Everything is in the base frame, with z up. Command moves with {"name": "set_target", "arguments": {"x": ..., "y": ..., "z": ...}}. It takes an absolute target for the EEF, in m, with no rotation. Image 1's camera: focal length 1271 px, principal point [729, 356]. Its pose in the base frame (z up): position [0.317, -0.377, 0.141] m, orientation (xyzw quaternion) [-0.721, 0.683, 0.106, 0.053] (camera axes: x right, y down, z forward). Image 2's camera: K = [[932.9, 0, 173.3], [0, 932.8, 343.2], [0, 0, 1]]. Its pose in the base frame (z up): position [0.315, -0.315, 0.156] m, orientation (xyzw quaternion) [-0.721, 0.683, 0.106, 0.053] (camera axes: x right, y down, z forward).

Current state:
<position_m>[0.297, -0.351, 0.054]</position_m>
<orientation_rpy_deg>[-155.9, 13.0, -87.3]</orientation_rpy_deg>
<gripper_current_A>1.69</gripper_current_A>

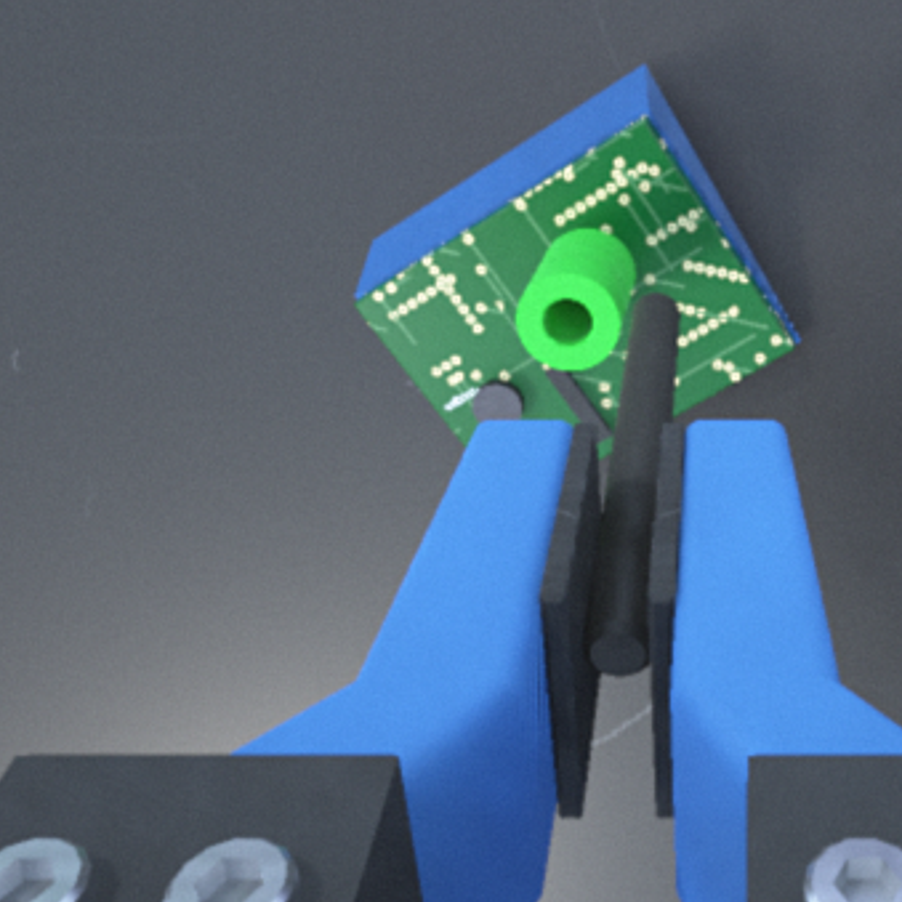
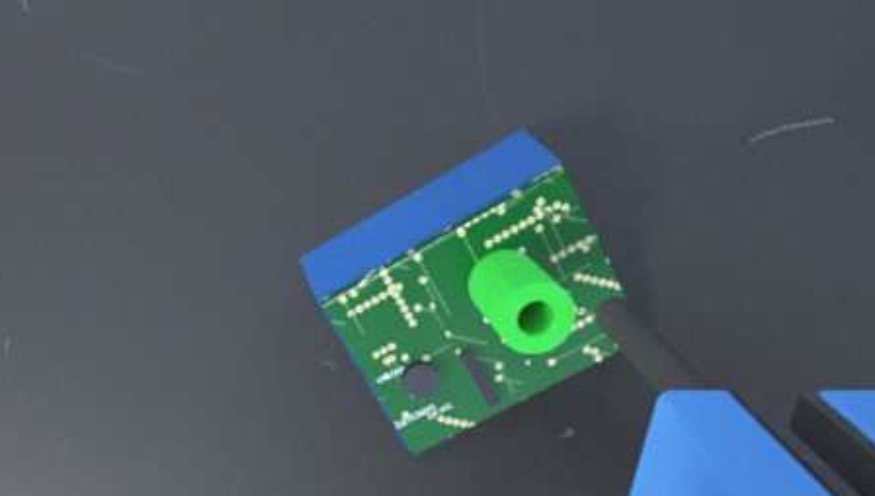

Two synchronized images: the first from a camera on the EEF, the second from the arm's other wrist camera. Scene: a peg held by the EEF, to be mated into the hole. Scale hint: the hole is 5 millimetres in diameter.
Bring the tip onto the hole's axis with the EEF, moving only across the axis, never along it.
{"name": "set_target", "arguments": {"x": 0.295, "y": -0.342, "z": 0.055}}

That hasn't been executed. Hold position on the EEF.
{"name": "set_target", "arguments": {"x": 0.297, "y": -0.351, "z": 0.054}}
